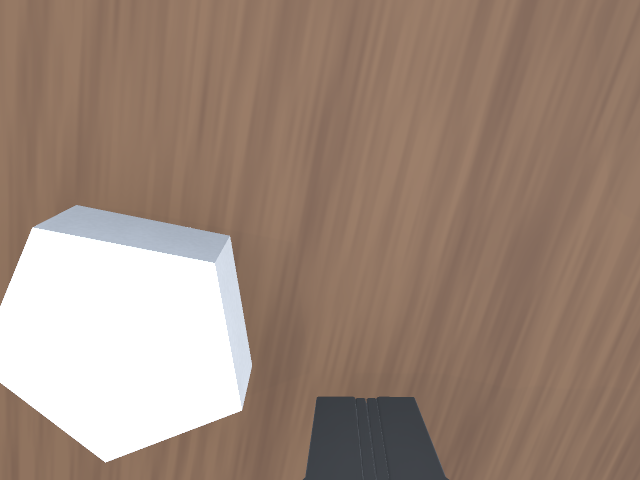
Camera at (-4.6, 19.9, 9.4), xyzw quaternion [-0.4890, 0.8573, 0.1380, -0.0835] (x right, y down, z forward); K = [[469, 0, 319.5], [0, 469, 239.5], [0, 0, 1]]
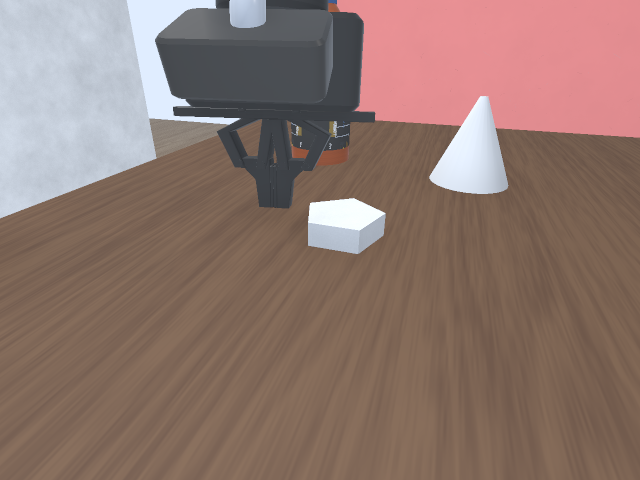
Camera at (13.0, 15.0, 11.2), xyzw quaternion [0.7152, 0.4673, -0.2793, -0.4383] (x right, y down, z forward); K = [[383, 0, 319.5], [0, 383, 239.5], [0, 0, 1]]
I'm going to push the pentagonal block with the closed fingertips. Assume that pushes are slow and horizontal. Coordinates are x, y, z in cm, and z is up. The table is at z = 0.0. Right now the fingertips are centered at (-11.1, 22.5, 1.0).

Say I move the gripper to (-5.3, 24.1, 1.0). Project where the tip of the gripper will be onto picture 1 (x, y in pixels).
(139, 237)

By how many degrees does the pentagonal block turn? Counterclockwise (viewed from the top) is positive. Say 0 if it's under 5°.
37

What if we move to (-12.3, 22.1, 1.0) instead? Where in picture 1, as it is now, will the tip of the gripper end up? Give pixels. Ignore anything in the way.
(406, 449)
